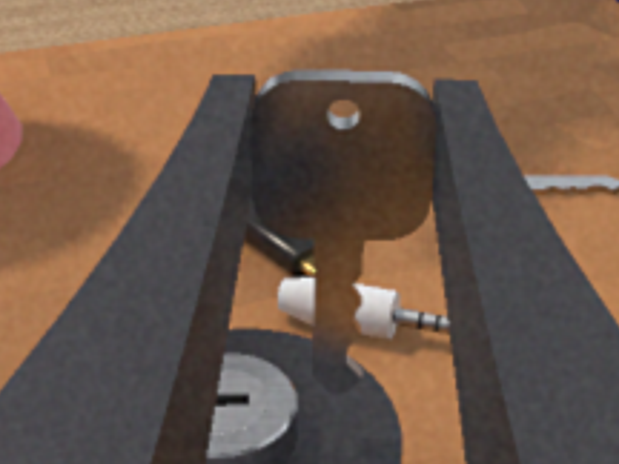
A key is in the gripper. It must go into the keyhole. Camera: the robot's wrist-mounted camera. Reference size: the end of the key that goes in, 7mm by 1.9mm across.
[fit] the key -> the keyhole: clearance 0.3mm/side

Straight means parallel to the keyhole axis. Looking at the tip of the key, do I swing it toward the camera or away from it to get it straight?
Toward

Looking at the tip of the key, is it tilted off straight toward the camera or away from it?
Away

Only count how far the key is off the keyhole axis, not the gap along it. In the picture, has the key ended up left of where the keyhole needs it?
No

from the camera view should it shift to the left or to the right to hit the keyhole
to the left

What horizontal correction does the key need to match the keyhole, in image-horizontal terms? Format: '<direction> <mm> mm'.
left 16 mm
